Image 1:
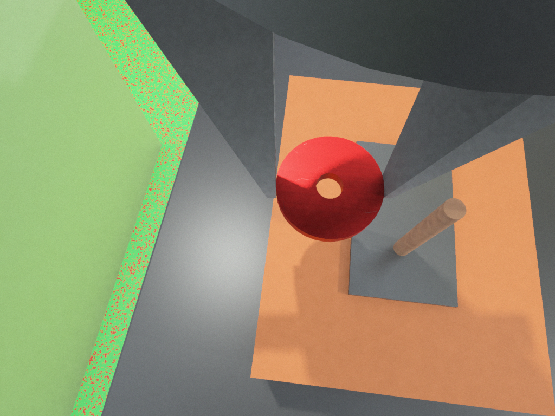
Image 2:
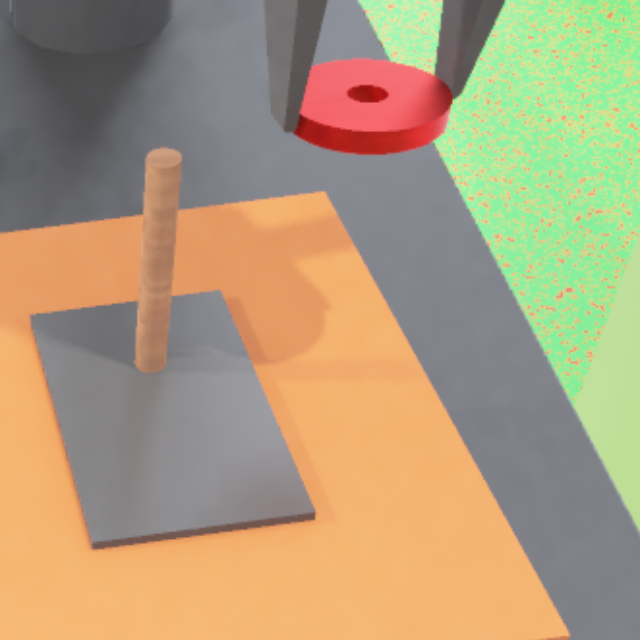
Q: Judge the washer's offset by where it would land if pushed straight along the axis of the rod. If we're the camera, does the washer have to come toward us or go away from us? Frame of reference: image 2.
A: toward us

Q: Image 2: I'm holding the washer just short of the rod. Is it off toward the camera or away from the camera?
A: It's off away from the camera.

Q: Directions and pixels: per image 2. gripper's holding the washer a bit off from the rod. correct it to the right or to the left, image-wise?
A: to the left

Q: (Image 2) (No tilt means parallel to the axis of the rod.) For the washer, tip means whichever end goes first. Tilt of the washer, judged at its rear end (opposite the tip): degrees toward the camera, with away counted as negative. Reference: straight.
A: -5°

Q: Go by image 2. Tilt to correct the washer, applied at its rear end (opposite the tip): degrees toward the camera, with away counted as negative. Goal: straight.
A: 5°

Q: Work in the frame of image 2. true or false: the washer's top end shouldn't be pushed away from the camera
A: true
